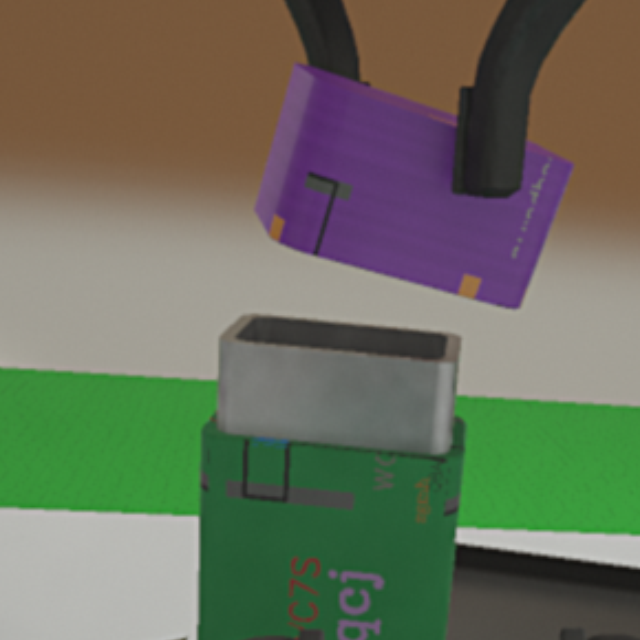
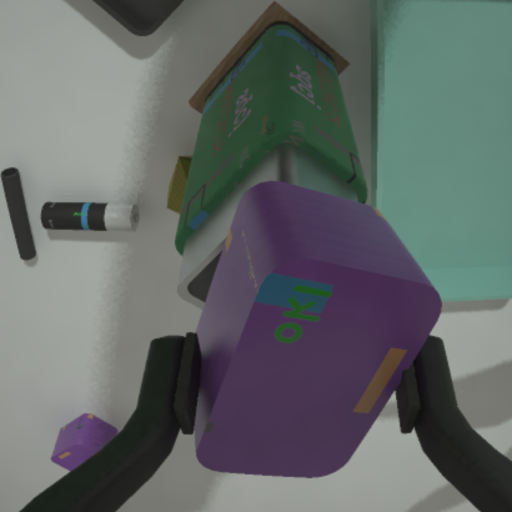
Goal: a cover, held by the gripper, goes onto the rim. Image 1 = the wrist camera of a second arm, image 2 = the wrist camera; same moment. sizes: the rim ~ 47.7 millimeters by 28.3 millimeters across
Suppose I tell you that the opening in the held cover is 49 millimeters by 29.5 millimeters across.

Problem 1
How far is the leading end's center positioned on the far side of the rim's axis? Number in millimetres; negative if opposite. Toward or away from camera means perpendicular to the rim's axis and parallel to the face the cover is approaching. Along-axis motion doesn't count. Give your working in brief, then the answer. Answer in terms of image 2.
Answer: Image 2: leading end at (283, 297), rim at (267, 267)
Image 1: leading end at (386, 258), rim at (345, 337)
Let g be the gap along the axis, d the offset away from image 2's camera, and s the offset to the right in image 2
s ≈ 3.7 mm
In image 2 it looks 6.6 mm out along the axis: 0.69 g + 0.73 d - 0.01 s = 6.6
In image 1 it looks 16.2 mm out along the axis: 0.97 g - 0.13 d - 0.19 s = 16.2
Solving: g = 16.5 mm, d = -6.5 mm
Answer: -6.5
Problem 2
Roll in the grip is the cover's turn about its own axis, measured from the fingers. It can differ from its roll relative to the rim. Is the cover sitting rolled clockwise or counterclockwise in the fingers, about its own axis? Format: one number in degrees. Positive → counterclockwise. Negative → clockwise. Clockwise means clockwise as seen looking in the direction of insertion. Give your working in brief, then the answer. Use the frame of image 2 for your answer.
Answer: Across its leading end, its midline runs from (211, 283) to (348, 309)
Square in the fingers, that would run from (208, 306) to (354, 288)
So it's rolled about 21° clockwise
Answer: -21
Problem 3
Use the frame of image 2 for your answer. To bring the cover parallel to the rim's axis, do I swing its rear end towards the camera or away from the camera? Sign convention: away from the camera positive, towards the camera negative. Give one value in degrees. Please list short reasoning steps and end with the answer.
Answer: If it were straight, the cover would be seen about 47° from end-on
It's seen about 37° from end-on
Its rear end leans 47 - 37 = 10° towards the camera, so its leading end points away from the camera
Answer: 10
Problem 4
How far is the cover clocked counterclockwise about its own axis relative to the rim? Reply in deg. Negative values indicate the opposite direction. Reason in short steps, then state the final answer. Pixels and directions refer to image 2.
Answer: Across its leading end, its midline runs from (211, 283) to (348, 309)
Matched to the rim, that would run from (222, 262) to (336, 326)
So it's rolled about 19° counterclockwise
Answer: 19
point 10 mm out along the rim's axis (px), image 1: (348, 288)
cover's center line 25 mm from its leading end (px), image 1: (426, 136)
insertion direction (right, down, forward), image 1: [-0.08, 0.94, 0.34]
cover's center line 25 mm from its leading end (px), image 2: (306, 374)
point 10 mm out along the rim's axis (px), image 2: (267, 296)
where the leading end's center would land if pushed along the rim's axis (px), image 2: (281, 248)
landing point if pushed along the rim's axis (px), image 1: (380, 339)
